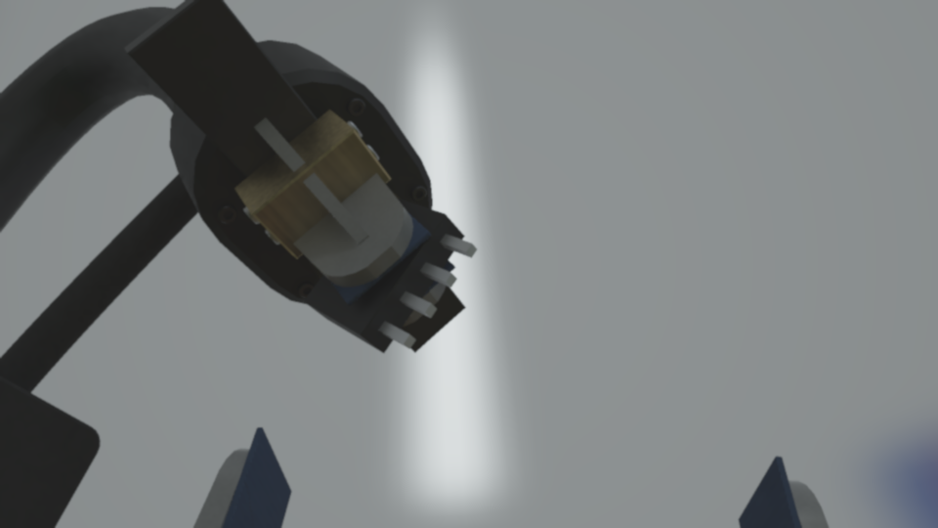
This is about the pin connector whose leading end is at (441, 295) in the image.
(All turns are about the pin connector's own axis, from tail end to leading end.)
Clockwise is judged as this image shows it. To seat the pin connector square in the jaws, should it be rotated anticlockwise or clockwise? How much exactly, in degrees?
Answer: clockwise, 5.1°
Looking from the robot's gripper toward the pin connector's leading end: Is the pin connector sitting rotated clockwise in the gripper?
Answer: yes
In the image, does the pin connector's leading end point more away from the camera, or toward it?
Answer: toward
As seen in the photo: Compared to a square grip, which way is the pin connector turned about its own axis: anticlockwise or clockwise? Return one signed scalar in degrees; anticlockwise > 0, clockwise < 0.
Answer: 5.1
